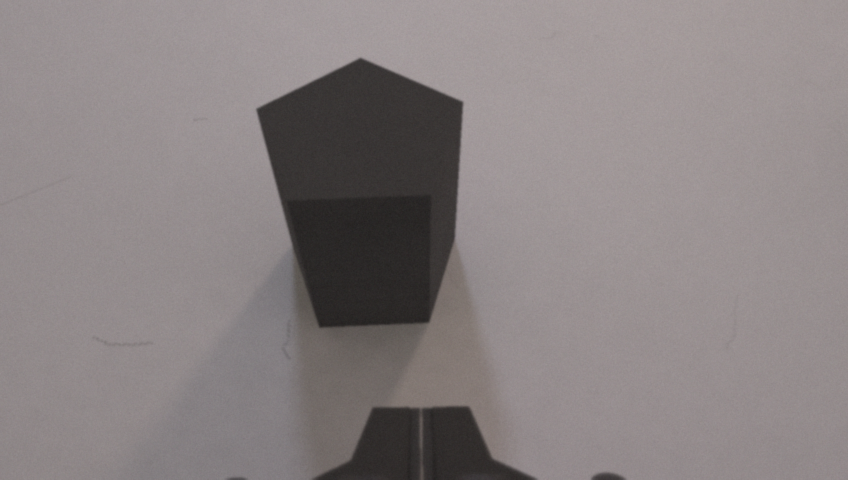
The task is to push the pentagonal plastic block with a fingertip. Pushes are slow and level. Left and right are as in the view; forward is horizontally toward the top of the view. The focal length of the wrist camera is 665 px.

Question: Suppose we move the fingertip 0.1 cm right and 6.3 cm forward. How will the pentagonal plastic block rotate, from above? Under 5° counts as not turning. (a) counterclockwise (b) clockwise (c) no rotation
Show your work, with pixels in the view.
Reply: The push goes from [421, 450] to [425, 156].
In the view, it goes mostly up.
The center of mass is at [367, 204]. Projected to the push's height, it's at [364, 171].
The push's line passes right of the center of mass.
Pushing up, right of the center of mass, turns it counterclockwise.
Answer: a
